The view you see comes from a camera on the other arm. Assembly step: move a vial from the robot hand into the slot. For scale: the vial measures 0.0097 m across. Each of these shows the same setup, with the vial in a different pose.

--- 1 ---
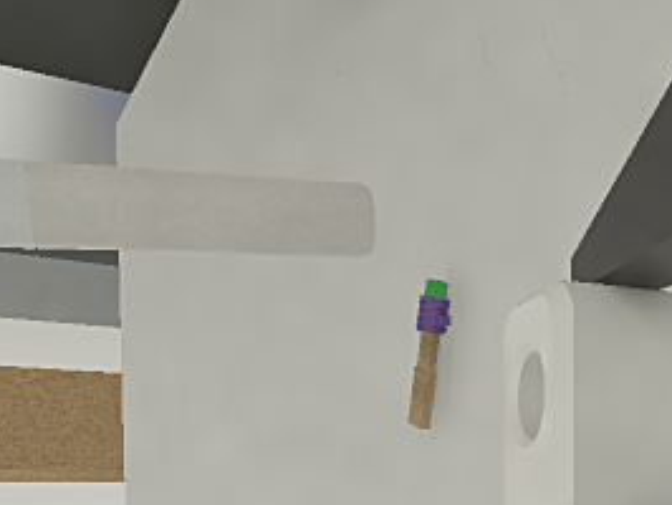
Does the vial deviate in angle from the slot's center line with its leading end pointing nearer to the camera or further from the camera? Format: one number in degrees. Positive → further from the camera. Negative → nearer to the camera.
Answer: 1

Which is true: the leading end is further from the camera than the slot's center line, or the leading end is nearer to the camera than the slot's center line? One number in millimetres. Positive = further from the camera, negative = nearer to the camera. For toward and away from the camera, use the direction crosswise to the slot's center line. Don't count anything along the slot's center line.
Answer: 7.8

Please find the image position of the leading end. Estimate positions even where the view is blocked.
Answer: [368, 221]

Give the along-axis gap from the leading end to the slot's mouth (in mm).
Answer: 20.9

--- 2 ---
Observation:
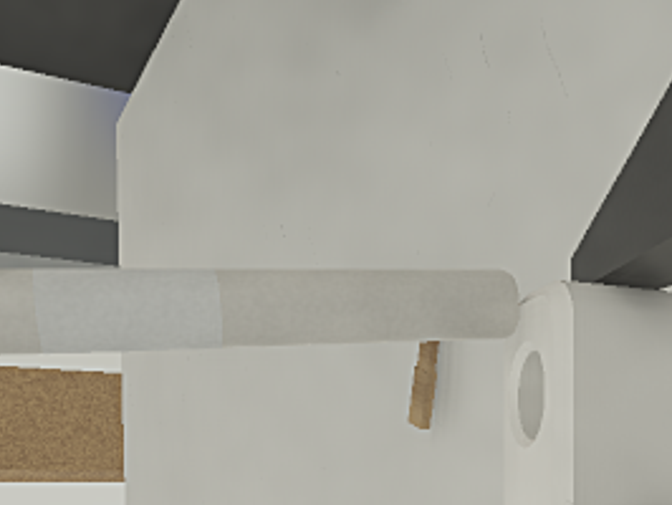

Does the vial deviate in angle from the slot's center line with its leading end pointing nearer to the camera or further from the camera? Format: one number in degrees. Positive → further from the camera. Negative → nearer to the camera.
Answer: 1

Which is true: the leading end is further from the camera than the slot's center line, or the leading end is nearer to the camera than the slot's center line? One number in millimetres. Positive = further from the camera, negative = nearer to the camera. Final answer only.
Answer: 5.9

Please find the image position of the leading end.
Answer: [508, 304]

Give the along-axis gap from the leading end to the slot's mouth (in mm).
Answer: 1.1

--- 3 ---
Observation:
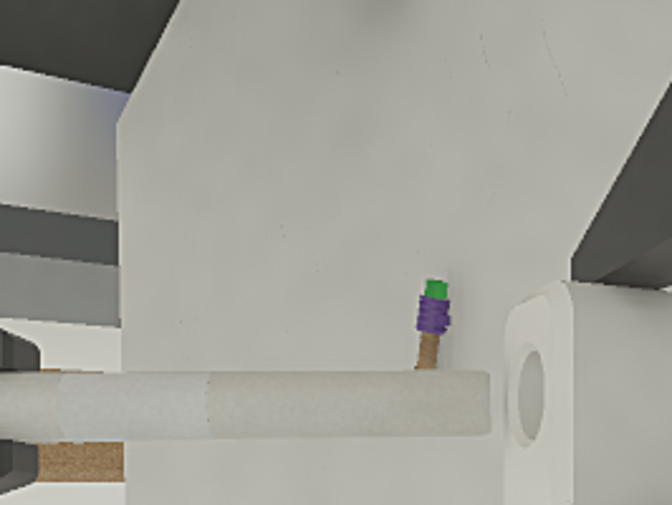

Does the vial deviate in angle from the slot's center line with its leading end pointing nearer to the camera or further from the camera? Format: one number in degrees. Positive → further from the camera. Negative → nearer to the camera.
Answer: -19

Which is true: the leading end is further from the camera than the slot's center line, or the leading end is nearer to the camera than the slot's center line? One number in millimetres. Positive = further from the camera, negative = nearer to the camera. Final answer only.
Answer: 9.2

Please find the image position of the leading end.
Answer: [490, 403]

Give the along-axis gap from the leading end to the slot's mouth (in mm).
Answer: 2.1

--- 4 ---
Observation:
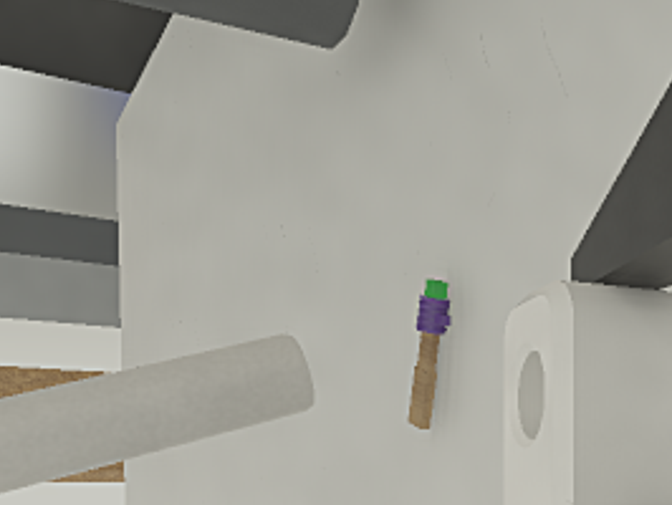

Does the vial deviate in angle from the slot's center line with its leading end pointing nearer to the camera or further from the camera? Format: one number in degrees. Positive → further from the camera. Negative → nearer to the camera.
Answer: 4

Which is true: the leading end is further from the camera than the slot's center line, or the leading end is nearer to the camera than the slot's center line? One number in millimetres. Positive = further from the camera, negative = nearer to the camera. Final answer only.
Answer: -3.8

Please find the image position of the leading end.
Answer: [301, 371]

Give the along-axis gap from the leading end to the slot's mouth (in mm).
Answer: 30.3
